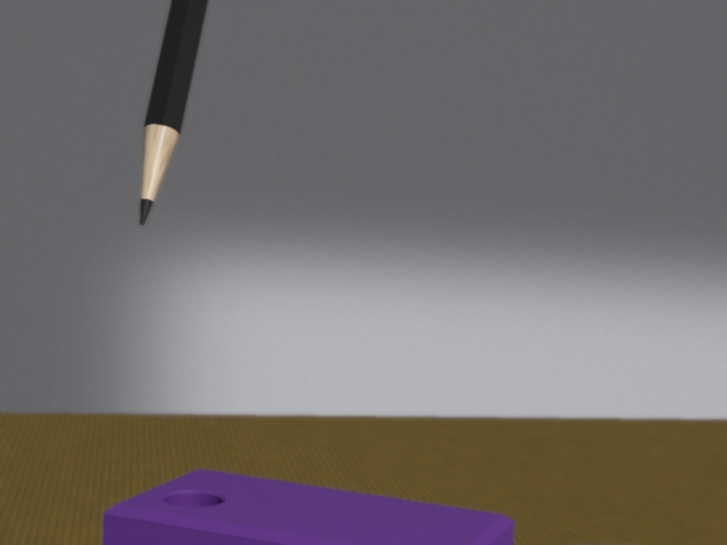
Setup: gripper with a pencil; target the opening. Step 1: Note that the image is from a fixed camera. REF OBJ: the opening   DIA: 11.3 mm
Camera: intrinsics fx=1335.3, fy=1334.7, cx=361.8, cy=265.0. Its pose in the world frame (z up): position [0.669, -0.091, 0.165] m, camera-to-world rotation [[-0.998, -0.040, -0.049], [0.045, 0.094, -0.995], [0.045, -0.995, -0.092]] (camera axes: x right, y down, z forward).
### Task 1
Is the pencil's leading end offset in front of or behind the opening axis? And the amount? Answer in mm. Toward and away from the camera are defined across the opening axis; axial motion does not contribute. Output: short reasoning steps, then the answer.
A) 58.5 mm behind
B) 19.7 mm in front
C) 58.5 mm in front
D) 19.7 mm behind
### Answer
Bottom at [141, 224], opening at [193, 498]
Gap along the axis ≈ 50.4 mm
Pushed straight in, it lands at [134, 471]
Its miss has a component of 26.0 px away from the viewer
Scale that way ≈ 1.32 px/mm
Offset = 26.0 / 1.32 = 19.7 mm
Final answer: D

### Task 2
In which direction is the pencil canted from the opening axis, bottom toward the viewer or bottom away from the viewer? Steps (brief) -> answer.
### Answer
If it were straight, the pencil would be seen about 86° from end-on
It's seen about 108° from end-on
Its rear end leans 108 - 86 = 22° away from the viewer, so its bottom points toward the viewer
Final answer: toward

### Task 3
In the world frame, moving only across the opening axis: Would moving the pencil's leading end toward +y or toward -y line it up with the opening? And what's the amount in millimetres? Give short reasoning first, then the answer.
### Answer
Move to the right ≈ 11.6 mm, along [-1.00, -0.09, 0.00]
Move away from the viewer ≈ -19.7 mm, along [0.09, -1.00, 0.00]
y: 11.6 × -0.09 + -19.7 × -1.0 = 18.7 mm
Final answer: +y, 18.7 mm

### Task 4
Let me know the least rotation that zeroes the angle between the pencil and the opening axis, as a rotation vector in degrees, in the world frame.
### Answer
[-23, 7, 0]

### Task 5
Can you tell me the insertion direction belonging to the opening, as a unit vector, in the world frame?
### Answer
[0.00, 0.00, -1.00]

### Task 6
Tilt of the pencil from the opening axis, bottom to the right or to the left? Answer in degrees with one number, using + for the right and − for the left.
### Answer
-9

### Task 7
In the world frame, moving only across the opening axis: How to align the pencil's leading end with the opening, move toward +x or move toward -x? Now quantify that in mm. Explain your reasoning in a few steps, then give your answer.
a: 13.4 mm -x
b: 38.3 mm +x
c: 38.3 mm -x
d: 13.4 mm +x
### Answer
Move to the right ≈ 11.6 mm, along [-1.00, -0.09, 0.00]
Move away from the viewer ≈ -19.7 mm, along [0.09, -1.00, 0.00]
x: 11.6 × -1.0 + -19.7 × 0.09 = -13.4 mm
Final answer: a

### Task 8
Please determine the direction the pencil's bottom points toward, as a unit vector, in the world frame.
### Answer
[0.13, 0.39, -0.91]

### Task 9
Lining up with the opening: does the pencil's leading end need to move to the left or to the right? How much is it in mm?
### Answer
right, 11.6 mm

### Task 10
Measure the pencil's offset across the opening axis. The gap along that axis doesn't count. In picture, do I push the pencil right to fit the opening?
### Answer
Yes
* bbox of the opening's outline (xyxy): [163, 490, 223, 506]
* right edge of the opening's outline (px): [223, 498]
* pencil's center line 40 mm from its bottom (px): [180, 46]
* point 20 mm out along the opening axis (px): [196, 394]
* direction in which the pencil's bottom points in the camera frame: [-0.15, 0.94, -0.31]
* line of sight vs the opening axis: 75°
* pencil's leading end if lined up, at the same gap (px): [202, 233]
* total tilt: 24°
